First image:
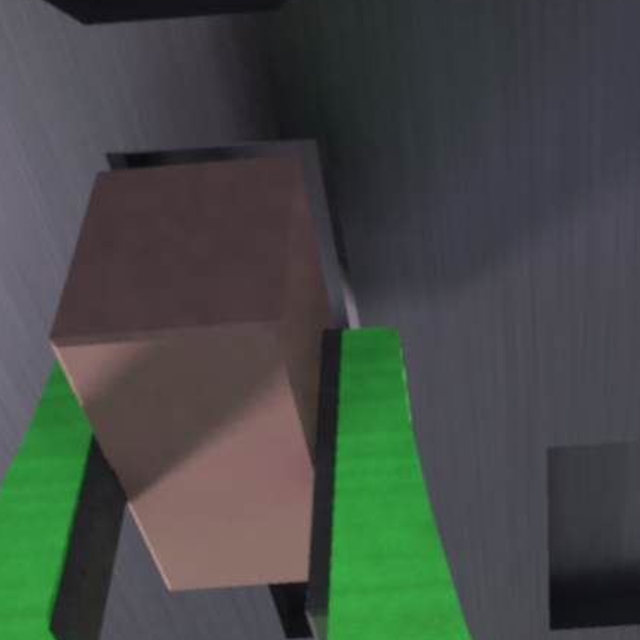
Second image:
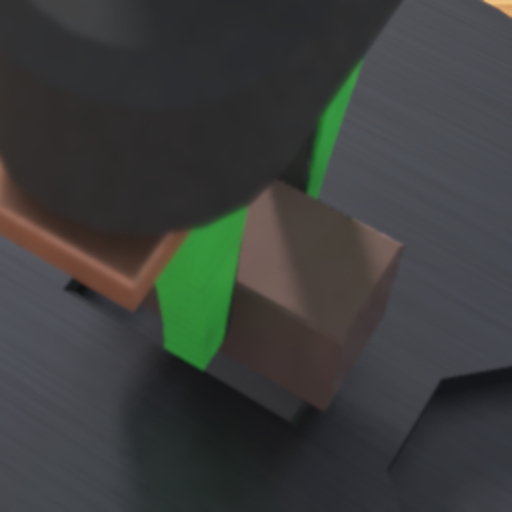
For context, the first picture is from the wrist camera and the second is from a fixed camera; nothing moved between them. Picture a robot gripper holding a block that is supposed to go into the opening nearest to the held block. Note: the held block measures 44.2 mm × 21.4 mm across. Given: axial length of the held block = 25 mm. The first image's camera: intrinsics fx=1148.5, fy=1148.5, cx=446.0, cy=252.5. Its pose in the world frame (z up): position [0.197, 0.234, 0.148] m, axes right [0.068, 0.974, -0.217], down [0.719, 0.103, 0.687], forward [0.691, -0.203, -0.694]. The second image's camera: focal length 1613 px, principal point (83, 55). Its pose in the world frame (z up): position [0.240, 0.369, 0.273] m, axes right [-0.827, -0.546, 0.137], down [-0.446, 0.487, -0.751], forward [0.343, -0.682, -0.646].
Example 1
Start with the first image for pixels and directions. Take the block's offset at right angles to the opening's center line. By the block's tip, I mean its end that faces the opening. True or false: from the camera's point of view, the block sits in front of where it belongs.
True

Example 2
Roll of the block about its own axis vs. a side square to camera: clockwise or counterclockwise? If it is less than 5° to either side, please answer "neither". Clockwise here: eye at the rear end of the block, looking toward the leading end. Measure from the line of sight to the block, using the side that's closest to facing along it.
Counterclockwise

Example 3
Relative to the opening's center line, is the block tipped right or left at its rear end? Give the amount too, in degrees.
0°

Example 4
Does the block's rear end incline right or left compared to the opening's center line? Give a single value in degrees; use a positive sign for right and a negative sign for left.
0
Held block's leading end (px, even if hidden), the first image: (240, 302)
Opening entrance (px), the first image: (253, 292)
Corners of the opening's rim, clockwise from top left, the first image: (120, 161), (314, 147), (361, 397), (204, 408)
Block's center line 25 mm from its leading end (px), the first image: (217, 476)
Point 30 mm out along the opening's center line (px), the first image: (229, 489)
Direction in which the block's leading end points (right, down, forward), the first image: [-0.03, -0.69, 0.72]
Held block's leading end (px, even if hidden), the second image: (242, 301)
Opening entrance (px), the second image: (212, 304)
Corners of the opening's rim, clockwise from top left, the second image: (140, 201), (352, 321), (290, 417), (73, 287)
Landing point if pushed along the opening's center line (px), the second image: (238, 320)
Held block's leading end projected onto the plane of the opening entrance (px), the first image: (245, 260)
